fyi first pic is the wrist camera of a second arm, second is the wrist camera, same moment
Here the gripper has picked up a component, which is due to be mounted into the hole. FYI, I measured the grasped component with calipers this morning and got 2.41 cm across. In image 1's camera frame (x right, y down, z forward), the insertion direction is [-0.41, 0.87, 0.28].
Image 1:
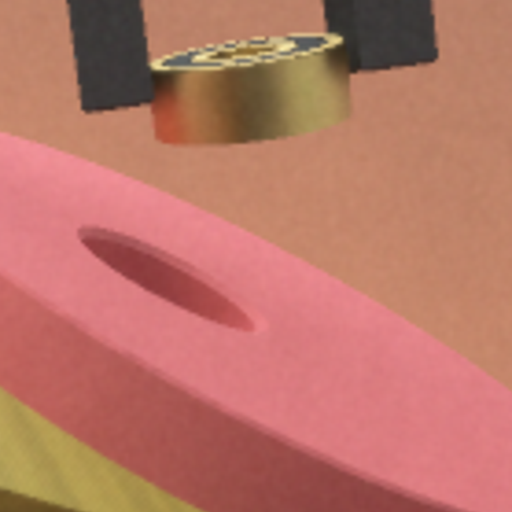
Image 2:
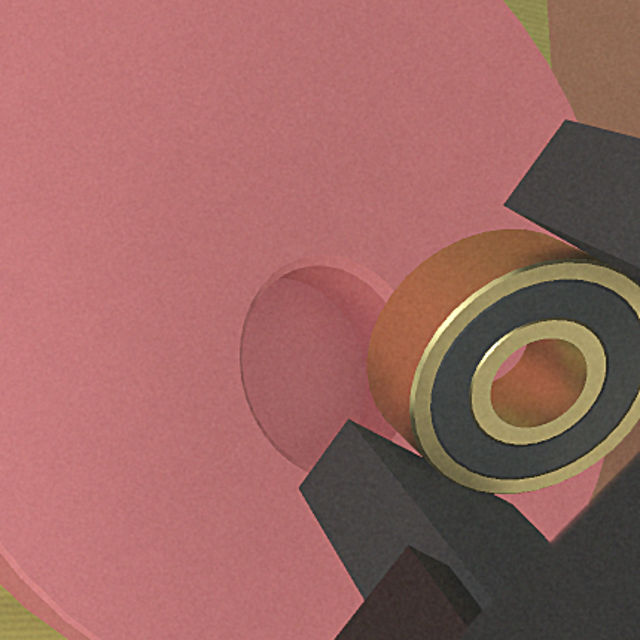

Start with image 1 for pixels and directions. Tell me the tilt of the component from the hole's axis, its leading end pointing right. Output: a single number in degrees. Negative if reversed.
+33.3

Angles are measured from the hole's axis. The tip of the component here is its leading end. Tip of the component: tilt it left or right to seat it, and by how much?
Left by 33.3°
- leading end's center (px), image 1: [251, 124]
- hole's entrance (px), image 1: [172, 277]
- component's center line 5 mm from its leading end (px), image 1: [247, 85]
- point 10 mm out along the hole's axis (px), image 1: [208, 209]
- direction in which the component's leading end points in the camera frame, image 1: [0.16, 0.96, 0.22]
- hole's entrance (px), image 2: [335, 365]
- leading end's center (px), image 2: [483, 344]
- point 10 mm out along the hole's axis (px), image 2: [396, 355]
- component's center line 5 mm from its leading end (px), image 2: [512, 365]
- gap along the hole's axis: 22.0 mm
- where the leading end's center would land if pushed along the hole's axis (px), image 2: [335, 367]
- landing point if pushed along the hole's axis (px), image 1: [170, 276]

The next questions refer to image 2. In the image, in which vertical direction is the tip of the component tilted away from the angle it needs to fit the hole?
Up

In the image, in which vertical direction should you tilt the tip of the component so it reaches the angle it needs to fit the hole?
Down
